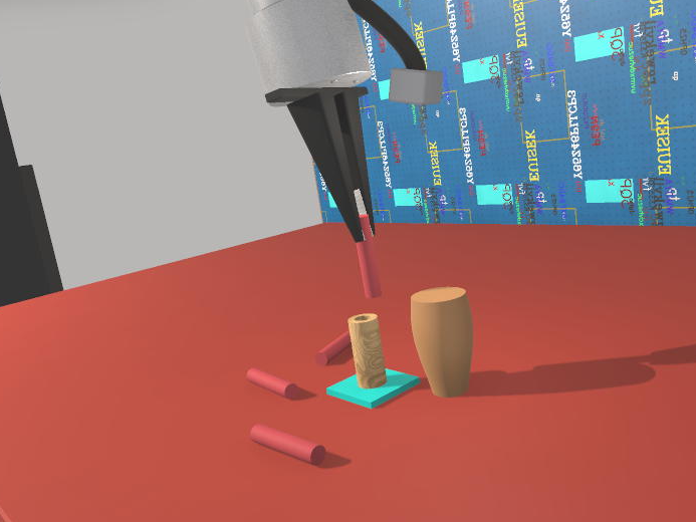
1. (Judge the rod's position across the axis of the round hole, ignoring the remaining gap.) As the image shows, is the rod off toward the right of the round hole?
Yes
